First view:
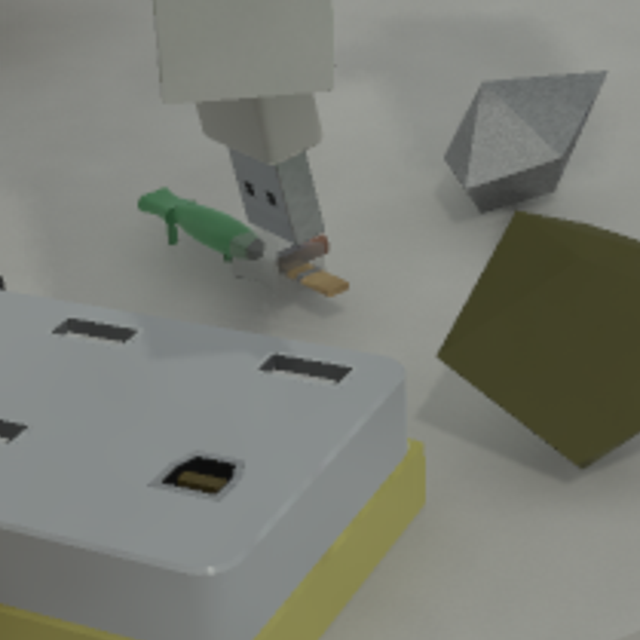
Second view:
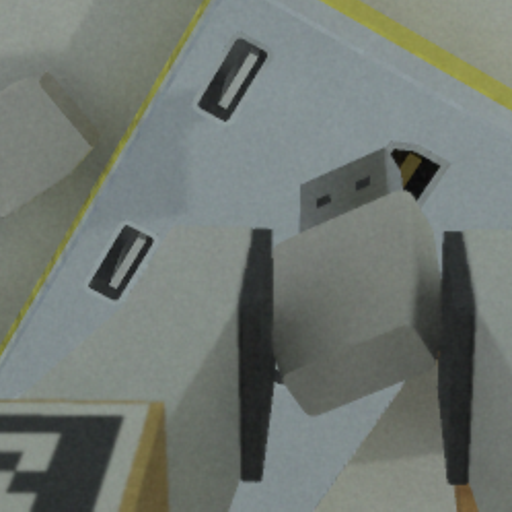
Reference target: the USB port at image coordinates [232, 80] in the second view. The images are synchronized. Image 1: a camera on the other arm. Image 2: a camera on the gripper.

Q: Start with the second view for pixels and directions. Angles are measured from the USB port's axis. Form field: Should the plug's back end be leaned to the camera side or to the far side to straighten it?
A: The back end should be leaned 10° to the camera side.
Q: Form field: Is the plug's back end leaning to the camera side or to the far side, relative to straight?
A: The back end leans 10° to the far side.
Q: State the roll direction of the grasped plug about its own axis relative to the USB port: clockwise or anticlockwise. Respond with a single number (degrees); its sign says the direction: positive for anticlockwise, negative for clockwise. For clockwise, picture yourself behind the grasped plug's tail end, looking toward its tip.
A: -31
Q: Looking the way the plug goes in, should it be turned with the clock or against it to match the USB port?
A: Against it
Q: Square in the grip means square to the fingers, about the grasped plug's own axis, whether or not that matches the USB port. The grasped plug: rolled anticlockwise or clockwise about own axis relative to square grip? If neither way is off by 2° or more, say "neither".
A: Anticlockwise
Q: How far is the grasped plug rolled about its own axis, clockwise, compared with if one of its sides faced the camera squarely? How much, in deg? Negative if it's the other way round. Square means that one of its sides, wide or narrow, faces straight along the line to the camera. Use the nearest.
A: -25
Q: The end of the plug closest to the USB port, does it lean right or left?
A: It leans left.
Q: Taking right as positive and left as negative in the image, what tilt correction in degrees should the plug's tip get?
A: 2°
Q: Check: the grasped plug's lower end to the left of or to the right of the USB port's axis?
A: Right
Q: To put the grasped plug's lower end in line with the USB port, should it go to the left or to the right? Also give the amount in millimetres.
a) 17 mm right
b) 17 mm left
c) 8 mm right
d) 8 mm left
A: b
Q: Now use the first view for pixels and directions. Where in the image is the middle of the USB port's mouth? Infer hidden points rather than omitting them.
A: (305, 369)
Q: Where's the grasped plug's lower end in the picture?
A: (286, 227)
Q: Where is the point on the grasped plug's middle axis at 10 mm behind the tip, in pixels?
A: (267, 154)
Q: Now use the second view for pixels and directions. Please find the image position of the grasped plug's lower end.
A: (350, 178)
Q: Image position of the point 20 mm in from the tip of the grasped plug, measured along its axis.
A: (355, 285)
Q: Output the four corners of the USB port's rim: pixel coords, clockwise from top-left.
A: (238, 36), (269, 53), (226, 122), (196, 106)
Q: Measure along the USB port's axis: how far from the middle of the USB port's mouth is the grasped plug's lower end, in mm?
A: 29 mm
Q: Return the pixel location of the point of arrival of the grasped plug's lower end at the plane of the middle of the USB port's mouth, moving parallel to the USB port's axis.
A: (348, 92)
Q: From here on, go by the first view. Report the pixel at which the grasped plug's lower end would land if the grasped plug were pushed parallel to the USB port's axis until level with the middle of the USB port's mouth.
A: (300, 431)
